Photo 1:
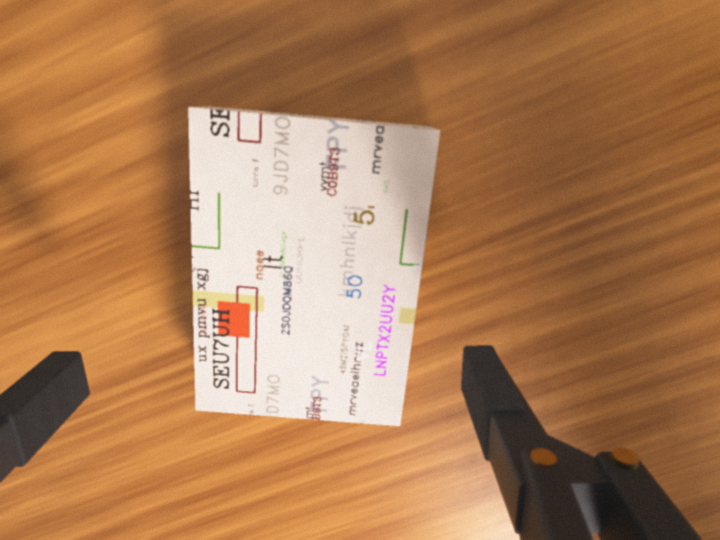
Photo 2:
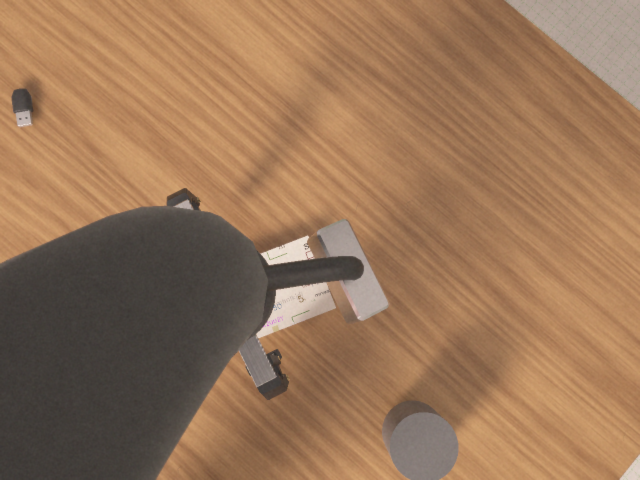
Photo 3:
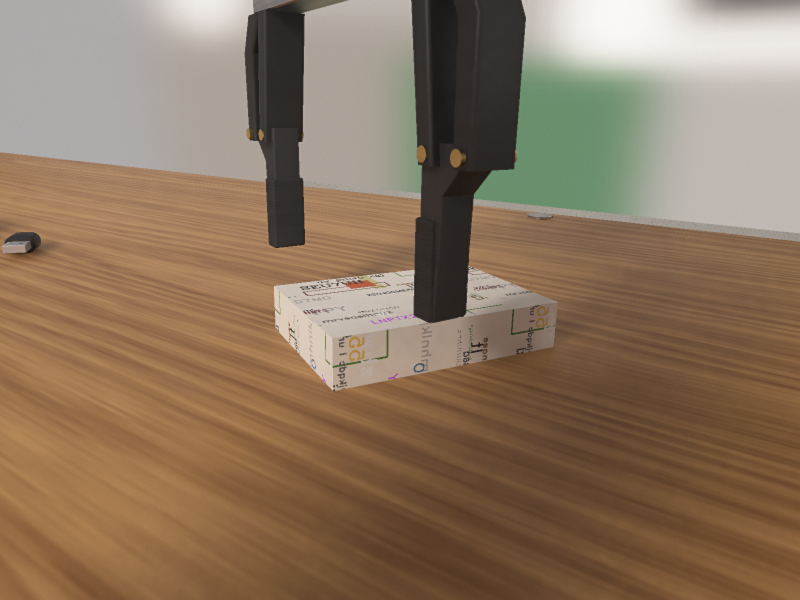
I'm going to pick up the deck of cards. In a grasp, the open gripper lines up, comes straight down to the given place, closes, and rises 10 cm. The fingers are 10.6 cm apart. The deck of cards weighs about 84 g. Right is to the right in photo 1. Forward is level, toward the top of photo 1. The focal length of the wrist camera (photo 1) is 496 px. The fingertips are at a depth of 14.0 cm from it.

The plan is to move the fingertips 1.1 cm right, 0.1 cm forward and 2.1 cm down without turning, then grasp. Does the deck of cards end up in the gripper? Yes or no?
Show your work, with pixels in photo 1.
Open fingertips: (154, 337) and (485, 332)
Their height above the table: 0.7 cm
Way in: clear.
The fingers overlap it by 1.1 cm from their tips.
Width at the pads: 6.4 cm
Once gripped, the pads press on it head-on.
Weight: about 84 g
Center of mass: (309, 273), 2.2 cm horizontally from the middle of where it's gripped
The pads can hold that.
Answer: Yes
